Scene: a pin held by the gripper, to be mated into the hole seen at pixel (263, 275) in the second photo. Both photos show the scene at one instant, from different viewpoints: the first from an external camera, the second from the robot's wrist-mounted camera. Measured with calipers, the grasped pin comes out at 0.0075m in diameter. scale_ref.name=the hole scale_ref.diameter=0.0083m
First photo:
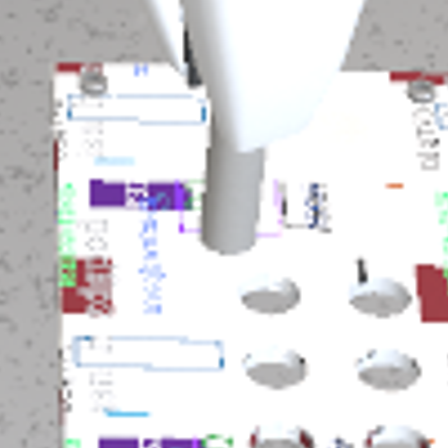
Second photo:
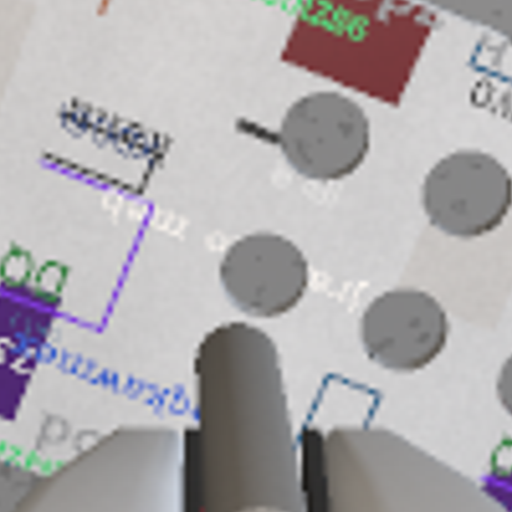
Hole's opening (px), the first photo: (268, 293)
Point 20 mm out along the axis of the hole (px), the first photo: (280, 173)
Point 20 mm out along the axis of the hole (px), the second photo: (269, 346)

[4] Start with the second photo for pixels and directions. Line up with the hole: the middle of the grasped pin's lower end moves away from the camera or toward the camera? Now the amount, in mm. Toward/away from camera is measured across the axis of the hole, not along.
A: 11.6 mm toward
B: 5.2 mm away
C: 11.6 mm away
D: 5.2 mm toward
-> D

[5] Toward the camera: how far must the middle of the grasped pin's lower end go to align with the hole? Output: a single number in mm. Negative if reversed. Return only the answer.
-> 5.2

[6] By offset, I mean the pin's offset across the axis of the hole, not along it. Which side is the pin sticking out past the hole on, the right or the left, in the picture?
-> left

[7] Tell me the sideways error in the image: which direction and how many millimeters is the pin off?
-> Left, 3.0 mm
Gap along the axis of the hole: 8.5 mm
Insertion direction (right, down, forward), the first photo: [-0.05, 0.82, 0.57]
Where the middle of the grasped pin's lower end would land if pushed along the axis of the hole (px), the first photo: (222, 290)
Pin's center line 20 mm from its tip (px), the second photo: (247, 445)
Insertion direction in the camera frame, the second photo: [0.01, -0.31, 0.95]
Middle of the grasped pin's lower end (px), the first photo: (227, 240)
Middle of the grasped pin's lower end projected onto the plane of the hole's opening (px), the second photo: (235, 329)
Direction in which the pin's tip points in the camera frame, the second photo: [-0.02, -0.31, 0.95]
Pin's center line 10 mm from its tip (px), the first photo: (233, 180)
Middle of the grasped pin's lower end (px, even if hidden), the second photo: (236, 359)
